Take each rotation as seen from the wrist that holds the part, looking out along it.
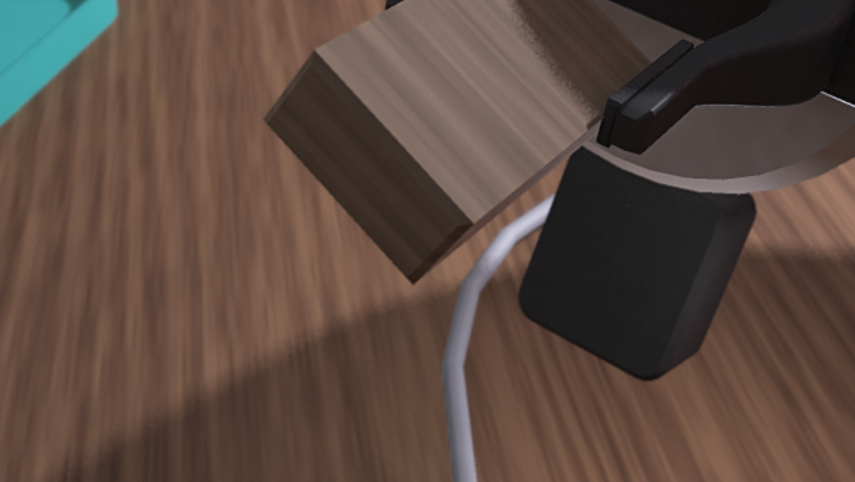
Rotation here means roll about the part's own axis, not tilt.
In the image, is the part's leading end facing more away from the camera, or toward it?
toward

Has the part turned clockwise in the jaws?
no

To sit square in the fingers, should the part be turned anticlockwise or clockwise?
clockwise
